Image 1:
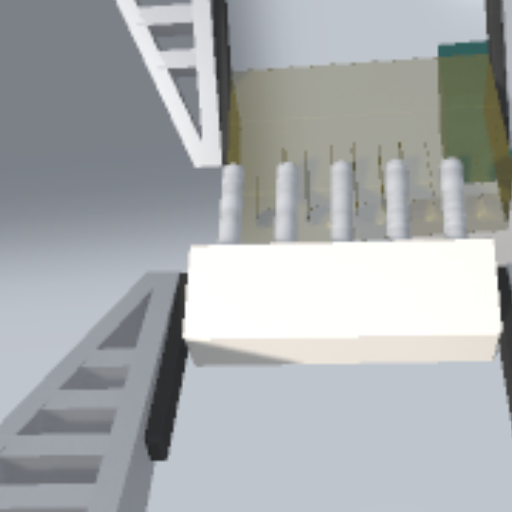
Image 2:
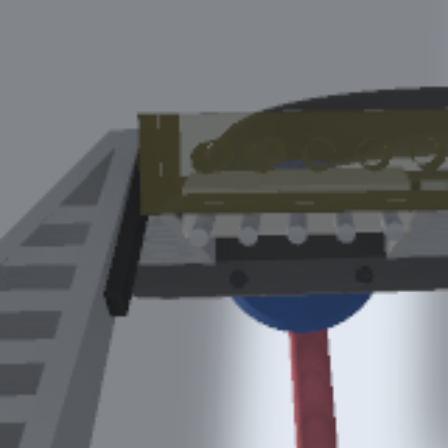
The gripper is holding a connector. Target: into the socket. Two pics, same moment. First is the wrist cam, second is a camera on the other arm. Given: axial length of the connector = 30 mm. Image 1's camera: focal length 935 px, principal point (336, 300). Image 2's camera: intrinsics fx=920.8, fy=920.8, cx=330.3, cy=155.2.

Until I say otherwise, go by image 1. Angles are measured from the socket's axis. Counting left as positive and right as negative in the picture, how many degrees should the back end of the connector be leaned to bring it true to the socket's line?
-3°
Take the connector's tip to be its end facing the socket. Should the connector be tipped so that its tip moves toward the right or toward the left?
Its tip should move toward the left.
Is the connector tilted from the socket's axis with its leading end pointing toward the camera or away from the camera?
Toward
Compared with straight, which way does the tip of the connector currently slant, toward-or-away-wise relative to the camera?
Toward the camera
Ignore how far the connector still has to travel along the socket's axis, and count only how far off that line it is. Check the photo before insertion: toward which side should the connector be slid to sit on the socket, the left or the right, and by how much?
The right, 4.0 mm
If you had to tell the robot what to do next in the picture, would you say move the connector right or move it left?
I'd say move it right.
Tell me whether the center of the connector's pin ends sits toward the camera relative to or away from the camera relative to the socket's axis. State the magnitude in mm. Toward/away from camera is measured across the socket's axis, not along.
Toward, 13.8 mm
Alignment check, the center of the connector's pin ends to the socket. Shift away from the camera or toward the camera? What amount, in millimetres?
Away, 13.8 mm
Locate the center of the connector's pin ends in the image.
(341, 167)
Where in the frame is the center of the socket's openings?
(371, 214)
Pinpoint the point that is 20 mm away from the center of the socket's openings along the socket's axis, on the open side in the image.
(380, 315)
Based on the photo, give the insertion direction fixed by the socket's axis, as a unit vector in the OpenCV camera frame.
[-0.04, -0.80, 0.60]
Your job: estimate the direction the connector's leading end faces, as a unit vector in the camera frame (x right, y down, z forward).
[0.00, -0.88, 0.47]
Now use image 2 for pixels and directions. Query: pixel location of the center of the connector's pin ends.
(297, 235)
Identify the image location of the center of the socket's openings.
(321, 151)
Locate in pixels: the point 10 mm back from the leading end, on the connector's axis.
(297, 218)
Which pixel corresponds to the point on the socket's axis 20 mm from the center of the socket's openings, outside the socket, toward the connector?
(324, 146)
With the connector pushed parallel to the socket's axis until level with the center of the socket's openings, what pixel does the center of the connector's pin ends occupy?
(296, 237)
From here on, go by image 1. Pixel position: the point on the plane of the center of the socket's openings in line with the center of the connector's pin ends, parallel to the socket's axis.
(341, 154)
